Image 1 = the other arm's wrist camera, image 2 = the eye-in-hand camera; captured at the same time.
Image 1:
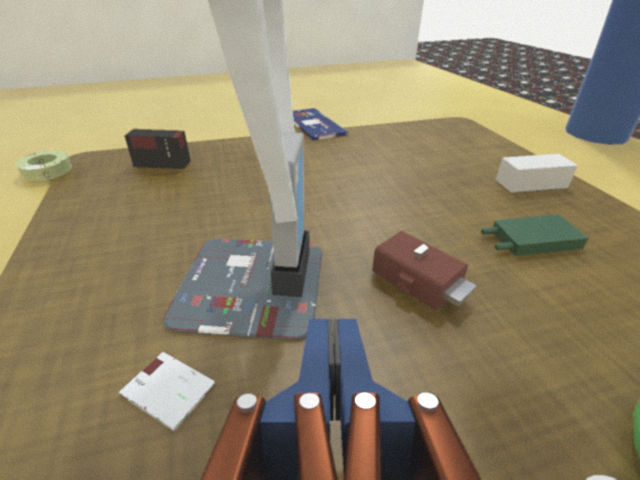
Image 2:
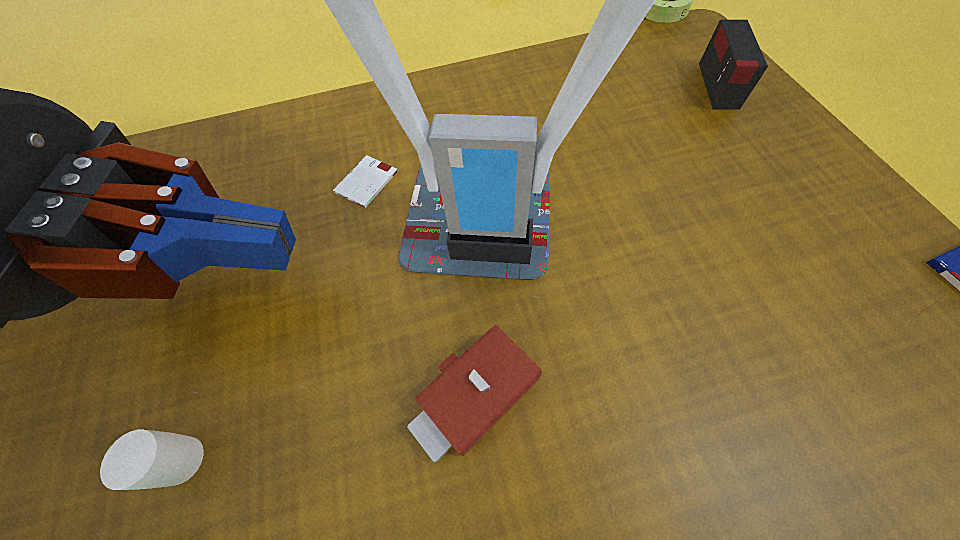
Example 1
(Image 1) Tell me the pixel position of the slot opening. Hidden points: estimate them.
(291, 249)
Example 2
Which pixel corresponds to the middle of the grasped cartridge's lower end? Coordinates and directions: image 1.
(290, 247)
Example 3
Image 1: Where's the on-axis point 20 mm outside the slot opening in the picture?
(290, 220)
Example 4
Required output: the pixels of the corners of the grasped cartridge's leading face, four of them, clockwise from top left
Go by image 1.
(286, 229), (302, 230), (295, 267), (276, 265)
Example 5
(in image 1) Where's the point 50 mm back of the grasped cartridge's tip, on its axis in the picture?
(287, 164)
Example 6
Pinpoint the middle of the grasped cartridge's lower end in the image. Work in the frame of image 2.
(488, 226)
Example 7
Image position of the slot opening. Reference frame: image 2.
(490, 230)
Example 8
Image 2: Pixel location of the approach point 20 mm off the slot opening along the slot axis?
(488, 204)
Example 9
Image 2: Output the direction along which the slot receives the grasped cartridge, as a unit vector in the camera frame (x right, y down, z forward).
[0.05, 0.47, 0.88]
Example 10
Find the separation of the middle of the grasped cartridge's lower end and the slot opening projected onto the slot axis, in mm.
2.7 mm
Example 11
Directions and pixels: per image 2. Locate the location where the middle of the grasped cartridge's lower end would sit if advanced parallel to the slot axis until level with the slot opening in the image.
(488, 229)
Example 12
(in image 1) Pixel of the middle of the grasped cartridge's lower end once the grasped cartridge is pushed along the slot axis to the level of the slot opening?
(290, 250)
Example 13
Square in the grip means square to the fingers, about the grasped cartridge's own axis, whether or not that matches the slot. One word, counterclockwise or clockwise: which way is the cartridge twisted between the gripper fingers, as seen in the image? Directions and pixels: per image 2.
clockwise
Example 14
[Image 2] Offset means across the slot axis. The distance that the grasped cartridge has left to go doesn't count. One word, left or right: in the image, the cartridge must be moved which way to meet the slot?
right
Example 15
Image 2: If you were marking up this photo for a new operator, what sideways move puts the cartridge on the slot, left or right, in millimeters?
Right, 0.8 mm
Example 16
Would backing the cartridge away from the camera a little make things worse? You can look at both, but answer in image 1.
No
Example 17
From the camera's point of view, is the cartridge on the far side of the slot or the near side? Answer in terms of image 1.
The near side
